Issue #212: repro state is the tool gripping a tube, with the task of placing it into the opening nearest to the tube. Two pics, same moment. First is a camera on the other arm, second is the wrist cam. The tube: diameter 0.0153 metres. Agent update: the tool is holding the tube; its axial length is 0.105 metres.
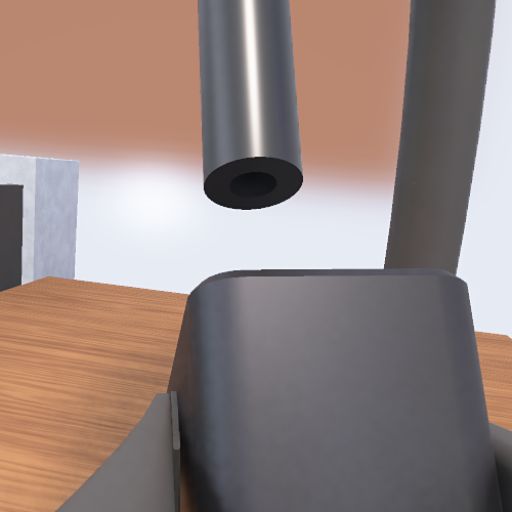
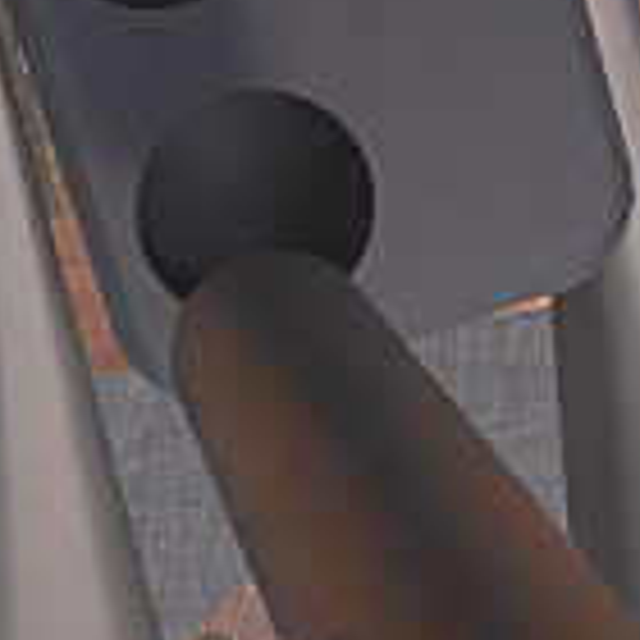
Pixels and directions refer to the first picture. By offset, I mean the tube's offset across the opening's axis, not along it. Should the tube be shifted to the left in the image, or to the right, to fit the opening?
It should be shifted to the right.

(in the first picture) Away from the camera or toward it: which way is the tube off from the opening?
toward
